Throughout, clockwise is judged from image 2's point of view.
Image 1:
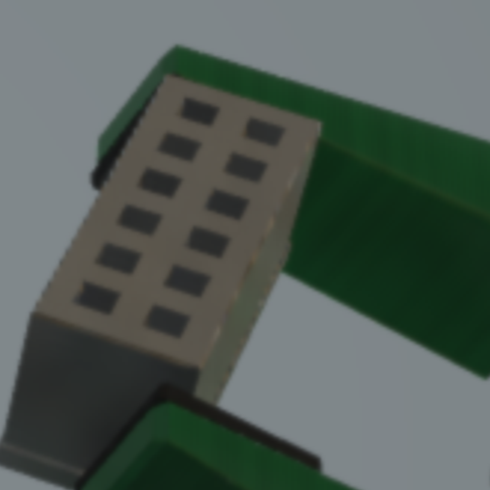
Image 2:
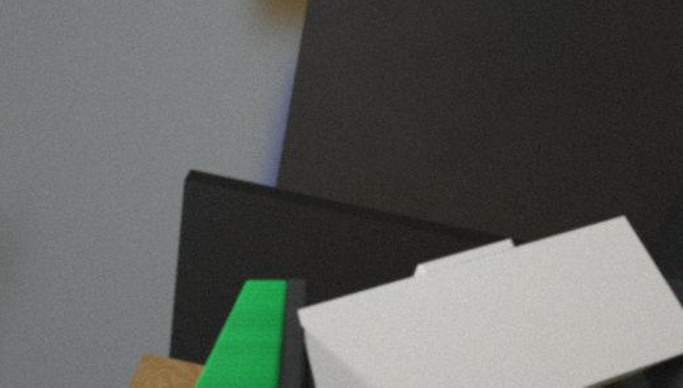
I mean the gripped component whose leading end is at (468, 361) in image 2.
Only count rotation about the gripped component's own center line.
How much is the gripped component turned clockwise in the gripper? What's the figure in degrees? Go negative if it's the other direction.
-16
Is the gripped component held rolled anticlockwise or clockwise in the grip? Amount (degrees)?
anticlockwise, 16 deg
